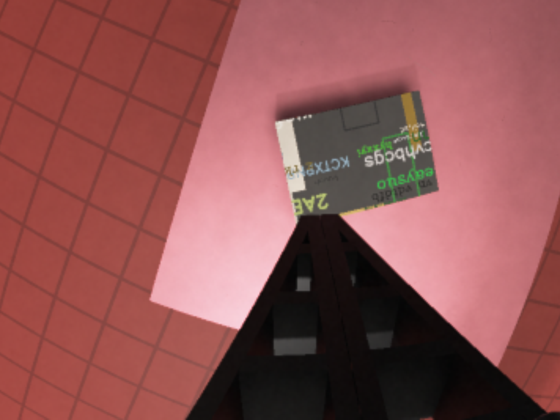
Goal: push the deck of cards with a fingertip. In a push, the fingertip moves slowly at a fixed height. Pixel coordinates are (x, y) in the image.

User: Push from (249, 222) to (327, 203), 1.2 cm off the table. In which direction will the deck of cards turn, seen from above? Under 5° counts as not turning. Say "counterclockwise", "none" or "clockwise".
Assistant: counterclockwise

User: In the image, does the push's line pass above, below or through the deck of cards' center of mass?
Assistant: Below it

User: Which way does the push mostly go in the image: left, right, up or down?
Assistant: right
